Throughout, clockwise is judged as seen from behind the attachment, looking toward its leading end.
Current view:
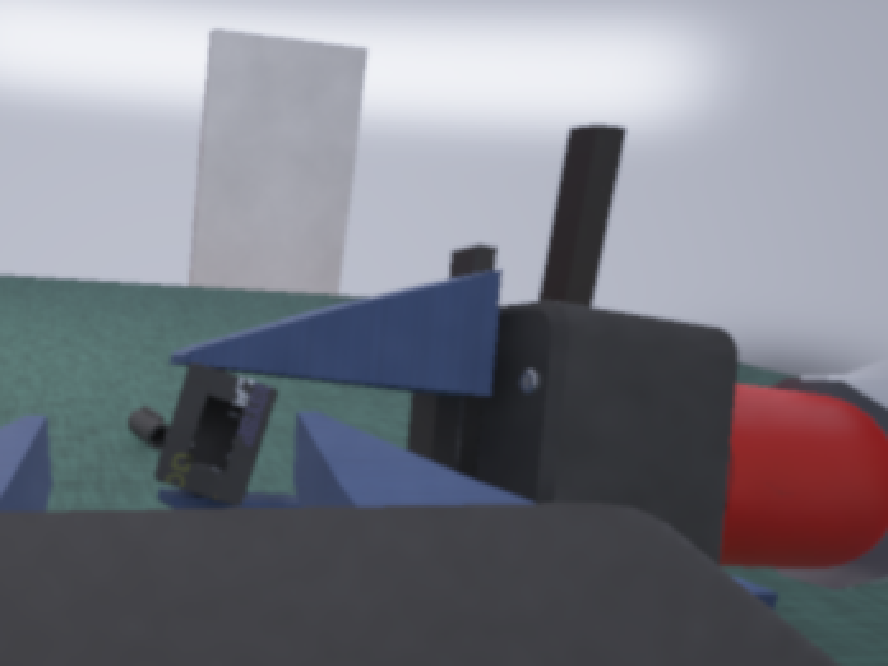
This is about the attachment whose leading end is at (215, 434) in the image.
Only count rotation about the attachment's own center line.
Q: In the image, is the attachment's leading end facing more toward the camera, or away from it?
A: Toward
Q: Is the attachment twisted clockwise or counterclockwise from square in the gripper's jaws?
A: Counterclockwise
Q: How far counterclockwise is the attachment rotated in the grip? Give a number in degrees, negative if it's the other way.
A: 12
